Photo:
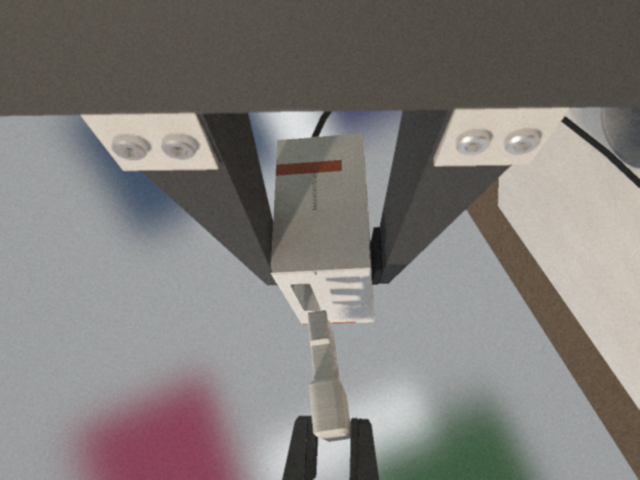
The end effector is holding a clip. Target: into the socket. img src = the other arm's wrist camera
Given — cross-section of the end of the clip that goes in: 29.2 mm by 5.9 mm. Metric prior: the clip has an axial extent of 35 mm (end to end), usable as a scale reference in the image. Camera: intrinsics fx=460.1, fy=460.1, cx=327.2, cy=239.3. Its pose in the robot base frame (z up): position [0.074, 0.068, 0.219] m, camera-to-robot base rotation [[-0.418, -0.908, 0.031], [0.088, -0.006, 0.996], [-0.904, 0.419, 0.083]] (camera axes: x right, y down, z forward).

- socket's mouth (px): (306, 298)
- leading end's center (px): (321, 323)
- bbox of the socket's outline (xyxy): [289, 283, 321, 311]
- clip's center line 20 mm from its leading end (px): (328, 386)
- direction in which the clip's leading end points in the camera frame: [-0.12, -0.88, 0.45]
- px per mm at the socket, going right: 2.8
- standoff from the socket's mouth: 11 mm
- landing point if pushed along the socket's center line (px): (321, 290)
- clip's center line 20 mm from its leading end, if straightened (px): (321, 386)
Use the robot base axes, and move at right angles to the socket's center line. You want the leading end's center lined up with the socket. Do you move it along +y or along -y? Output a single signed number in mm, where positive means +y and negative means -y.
7
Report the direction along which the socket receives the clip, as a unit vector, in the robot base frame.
[0.83, 0.44, -0.33]
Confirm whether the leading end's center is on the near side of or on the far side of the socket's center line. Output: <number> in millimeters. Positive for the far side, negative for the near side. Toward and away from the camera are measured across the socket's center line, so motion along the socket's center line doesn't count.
-9
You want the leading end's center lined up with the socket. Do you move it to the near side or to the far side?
far side
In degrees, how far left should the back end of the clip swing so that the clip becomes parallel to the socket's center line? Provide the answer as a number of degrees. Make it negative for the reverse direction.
7
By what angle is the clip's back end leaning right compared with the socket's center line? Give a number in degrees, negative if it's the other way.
7
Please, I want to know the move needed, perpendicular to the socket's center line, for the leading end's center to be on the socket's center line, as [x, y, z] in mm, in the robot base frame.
[-1.0, 7.1, 6.9]
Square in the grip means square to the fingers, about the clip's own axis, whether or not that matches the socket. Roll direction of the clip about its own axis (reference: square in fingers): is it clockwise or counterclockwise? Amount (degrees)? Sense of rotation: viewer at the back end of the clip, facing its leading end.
counterclockwise, 3°
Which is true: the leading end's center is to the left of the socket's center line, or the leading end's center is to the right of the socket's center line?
right
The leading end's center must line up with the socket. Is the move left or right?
left
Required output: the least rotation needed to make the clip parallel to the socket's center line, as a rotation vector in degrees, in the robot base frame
[-3, 6, 1]
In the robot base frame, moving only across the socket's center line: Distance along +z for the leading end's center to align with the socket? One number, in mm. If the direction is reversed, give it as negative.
7
